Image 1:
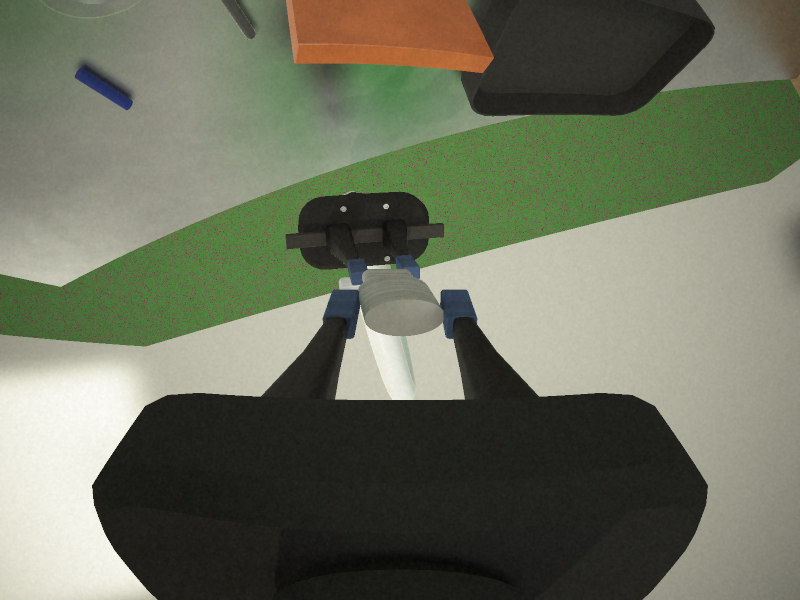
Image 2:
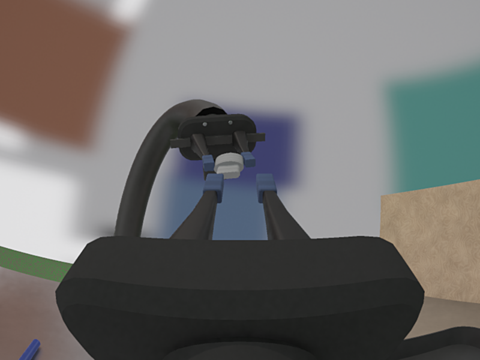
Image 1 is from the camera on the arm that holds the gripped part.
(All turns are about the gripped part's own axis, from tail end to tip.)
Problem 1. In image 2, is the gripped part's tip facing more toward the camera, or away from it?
toward
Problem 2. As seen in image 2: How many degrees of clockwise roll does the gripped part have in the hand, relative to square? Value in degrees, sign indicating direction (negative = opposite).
-5
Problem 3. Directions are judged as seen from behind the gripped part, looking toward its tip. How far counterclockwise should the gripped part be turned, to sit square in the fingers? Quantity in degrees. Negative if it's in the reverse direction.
5
